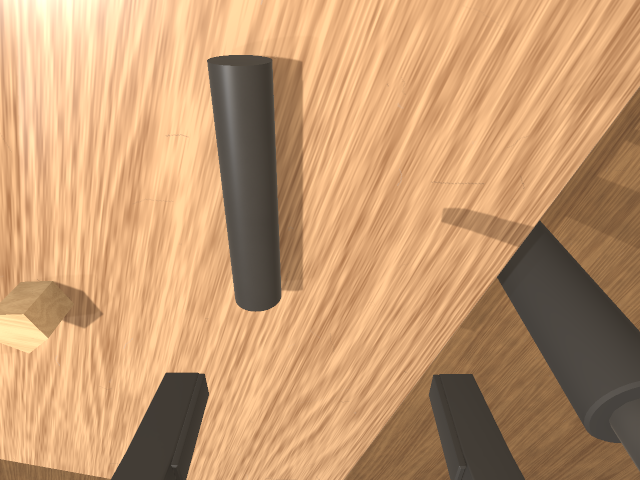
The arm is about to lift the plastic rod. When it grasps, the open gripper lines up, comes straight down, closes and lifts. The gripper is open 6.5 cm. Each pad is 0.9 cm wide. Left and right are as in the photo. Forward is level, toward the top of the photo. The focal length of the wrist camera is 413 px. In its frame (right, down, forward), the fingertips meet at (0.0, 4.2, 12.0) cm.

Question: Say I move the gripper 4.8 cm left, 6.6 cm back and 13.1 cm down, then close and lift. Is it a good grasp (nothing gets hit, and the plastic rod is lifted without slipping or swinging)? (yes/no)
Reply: no

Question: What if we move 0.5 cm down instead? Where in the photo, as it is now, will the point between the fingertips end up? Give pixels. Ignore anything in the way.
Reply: (319, 369)

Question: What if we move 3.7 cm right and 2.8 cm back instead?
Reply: (432, 439)

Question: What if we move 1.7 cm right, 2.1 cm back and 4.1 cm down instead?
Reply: (362, 333)

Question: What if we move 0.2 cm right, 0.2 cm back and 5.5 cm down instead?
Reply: (325, 275)
